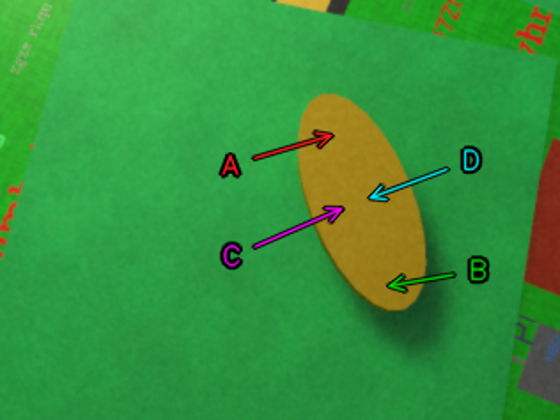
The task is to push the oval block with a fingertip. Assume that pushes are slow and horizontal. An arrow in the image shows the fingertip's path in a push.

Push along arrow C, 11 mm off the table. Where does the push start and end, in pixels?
From (254, 246) to (340, 209)

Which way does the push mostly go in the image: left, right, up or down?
right

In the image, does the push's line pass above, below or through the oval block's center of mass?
Through it

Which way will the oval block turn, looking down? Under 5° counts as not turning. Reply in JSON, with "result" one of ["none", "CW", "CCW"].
{"result": "none"}
